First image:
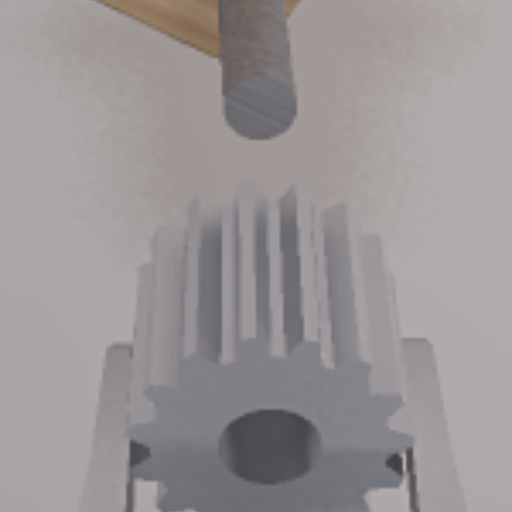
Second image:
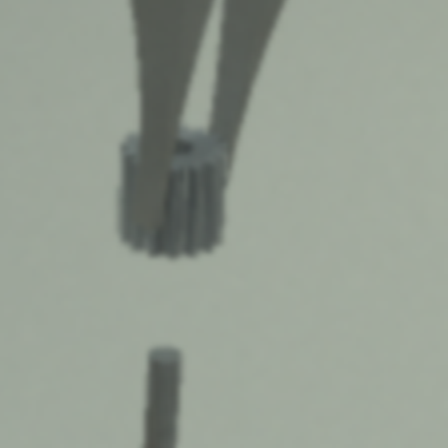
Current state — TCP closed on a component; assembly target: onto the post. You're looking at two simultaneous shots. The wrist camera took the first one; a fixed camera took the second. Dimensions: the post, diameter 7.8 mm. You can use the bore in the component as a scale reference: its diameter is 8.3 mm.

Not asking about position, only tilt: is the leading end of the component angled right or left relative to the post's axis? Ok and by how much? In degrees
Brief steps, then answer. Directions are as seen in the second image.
Leading end at x=171, y=235
10 mm back along its center line: x=172, y=193
If it were straight, that would be at x=173, y=192
The difference has a component of 1.0 px left
At about 4.69 px/mm, that's 1.0 / 4.69 = 0.2 mm
Its tail end leans asin(0.2 / 10) = 1° that way, so its leading end points right
Answer: 1° right
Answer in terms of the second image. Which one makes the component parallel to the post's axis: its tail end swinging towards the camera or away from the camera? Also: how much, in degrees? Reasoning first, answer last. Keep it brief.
If it were straight, the component would be seen about 65° from end-on
It's seen about 63° from end-on
Its tail end leans 65 - 63 = 2° towards the camera, so its leading end points away from the camera
Answer: 2° away
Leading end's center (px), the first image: x=265, y=285
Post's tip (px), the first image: x=260, y=109
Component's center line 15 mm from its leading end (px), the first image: x=268, y=398
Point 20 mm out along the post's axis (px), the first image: x=270, y=220
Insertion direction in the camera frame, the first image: [-0.05, -0.61, 0.79]
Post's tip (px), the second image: x=165, y=354
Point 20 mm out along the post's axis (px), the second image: x=170, y=273
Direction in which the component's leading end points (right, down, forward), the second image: [-0.03, 0.78, 0.62]
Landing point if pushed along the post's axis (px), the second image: x=163, y=356
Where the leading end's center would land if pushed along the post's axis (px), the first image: x=251, y=111
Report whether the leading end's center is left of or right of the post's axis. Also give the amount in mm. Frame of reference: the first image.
1.0 mm left
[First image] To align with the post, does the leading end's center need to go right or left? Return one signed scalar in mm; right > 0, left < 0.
1.0
